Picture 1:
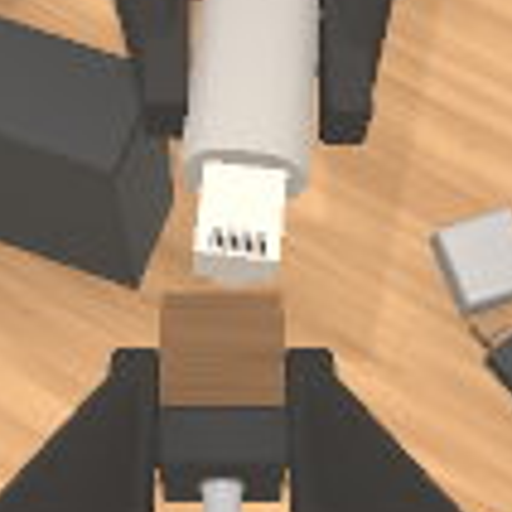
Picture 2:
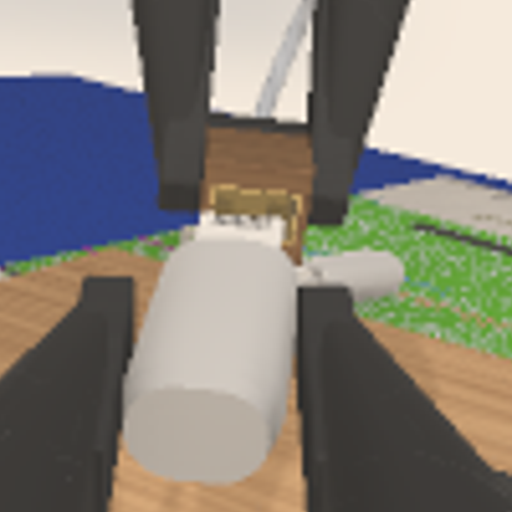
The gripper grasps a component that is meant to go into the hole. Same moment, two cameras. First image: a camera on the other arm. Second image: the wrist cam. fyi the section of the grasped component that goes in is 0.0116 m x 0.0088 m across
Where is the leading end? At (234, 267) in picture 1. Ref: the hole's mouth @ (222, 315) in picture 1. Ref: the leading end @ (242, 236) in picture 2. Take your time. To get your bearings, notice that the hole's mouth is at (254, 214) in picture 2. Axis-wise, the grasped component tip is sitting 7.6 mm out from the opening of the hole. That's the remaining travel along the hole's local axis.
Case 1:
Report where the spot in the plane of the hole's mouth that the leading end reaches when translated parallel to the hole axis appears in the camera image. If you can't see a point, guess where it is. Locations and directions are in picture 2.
(242, 216)
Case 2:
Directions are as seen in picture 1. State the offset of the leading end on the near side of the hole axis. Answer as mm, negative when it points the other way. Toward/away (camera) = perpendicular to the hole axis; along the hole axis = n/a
-0.5
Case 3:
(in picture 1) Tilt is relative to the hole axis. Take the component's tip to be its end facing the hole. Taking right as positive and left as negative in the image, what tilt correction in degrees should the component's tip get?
5°
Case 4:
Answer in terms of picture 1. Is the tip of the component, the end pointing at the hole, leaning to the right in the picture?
No
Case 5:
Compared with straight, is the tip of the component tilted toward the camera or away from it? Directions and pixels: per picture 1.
The tip is tilted 3° toward the camera.
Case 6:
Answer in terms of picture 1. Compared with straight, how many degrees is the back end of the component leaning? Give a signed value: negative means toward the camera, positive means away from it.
+3°
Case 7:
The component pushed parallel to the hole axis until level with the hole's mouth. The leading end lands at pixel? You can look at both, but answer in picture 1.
(235, 317)
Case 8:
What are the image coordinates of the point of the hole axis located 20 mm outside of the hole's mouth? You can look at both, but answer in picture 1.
(222, 187)
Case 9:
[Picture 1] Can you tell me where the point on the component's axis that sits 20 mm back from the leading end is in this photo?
(246, 149)
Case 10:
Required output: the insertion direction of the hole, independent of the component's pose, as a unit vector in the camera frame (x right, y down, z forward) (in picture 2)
[0.02, -0.43, 0.90]
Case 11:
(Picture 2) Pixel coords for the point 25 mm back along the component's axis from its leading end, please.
(222, 319)
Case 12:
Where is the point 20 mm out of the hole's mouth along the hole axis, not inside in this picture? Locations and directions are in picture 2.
(255, 269)
